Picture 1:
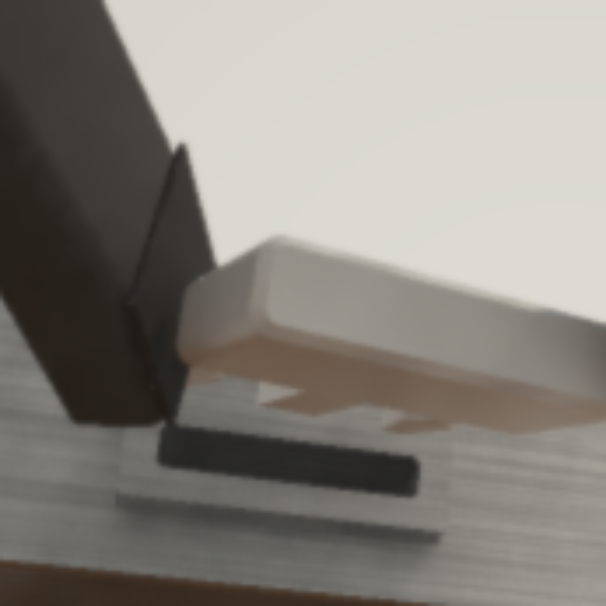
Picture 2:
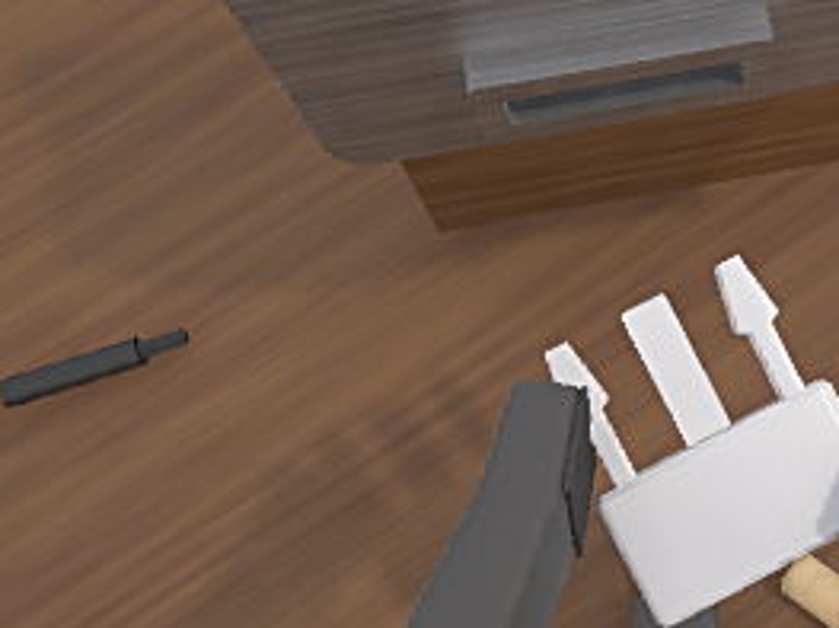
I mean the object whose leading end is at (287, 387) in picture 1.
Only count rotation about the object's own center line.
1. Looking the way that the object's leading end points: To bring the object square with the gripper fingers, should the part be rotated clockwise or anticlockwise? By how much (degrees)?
Anticlockwise, 7°
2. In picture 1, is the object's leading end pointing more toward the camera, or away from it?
Away
